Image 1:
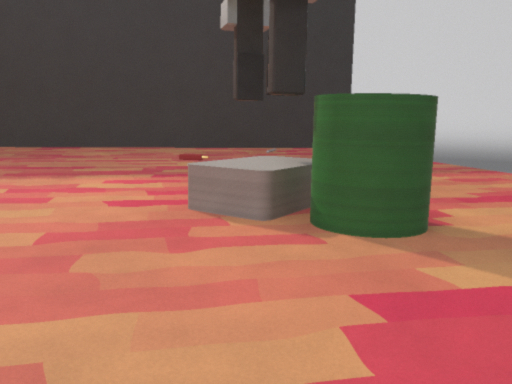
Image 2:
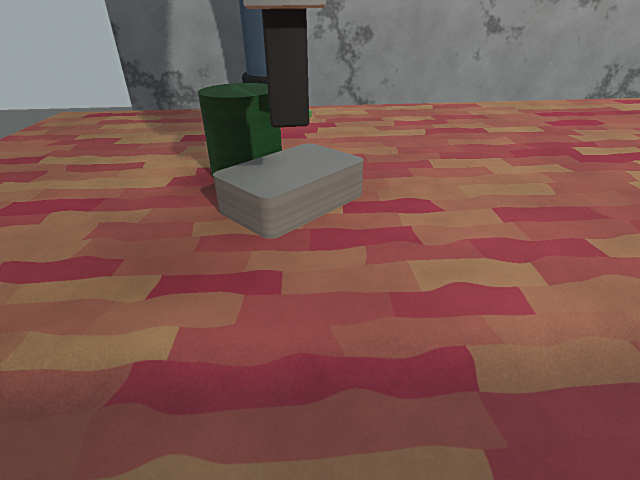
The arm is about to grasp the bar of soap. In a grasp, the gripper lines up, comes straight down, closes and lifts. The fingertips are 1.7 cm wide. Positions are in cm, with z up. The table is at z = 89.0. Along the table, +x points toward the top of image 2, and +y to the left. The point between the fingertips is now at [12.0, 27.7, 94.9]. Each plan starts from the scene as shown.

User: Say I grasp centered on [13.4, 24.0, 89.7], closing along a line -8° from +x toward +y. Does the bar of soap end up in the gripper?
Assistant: No.

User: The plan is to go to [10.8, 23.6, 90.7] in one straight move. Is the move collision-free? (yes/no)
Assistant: no

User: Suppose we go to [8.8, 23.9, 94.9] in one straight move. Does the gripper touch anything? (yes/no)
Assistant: no
